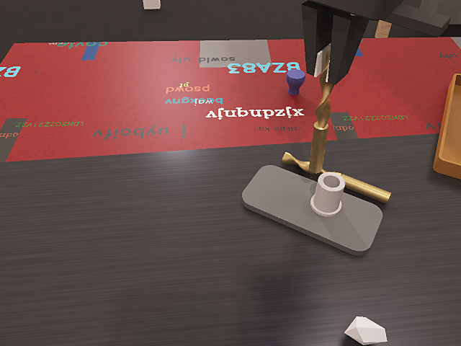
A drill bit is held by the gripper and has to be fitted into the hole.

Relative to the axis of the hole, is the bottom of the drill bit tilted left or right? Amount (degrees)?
right, 3 degrees
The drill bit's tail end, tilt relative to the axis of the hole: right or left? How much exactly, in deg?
left, 3 degrees
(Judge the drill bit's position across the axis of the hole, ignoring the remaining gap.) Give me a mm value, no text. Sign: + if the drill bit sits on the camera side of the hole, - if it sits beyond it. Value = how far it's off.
-6.4
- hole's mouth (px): (331, 181)
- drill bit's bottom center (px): (315, 169)
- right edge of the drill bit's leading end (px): (320, 170)
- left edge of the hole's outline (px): (323, 179)
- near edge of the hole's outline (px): (330, 187)
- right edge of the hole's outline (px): (340, 183)
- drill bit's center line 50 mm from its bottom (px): (322, 116)
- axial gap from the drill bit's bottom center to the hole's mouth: 1.9 mm
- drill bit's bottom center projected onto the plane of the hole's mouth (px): (314, 171)
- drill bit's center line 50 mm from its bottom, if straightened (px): (326, 117)
